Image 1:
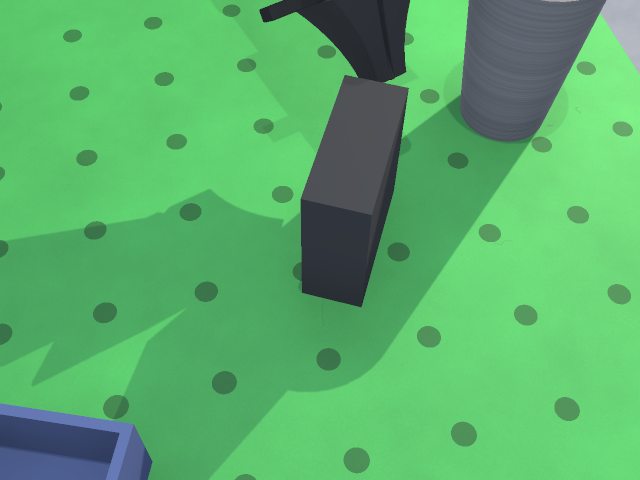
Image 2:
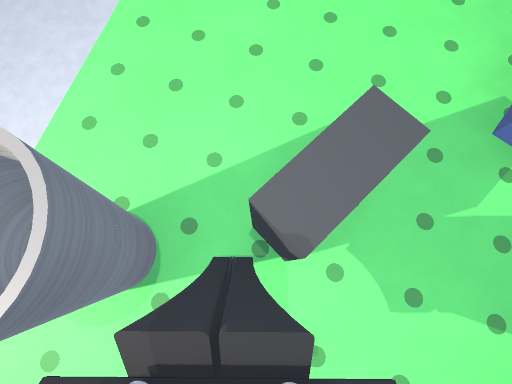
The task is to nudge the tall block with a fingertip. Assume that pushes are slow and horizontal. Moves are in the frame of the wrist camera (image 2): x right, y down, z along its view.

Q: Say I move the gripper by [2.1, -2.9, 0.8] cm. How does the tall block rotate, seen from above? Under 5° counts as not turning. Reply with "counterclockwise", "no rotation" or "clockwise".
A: clockwise

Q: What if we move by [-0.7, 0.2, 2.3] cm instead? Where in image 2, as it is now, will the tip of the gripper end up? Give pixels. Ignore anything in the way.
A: [222, 262]

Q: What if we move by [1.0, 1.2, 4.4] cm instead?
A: [257, 269]

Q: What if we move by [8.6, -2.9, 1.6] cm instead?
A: [422, 199]

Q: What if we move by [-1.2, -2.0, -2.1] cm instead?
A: [191, 231]

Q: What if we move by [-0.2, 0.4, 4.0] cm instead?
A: [236, 257]

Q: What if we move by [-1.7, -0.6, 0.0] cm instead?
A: [190, 257]

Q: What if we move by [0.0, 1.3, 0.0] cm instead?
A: [233, 305]
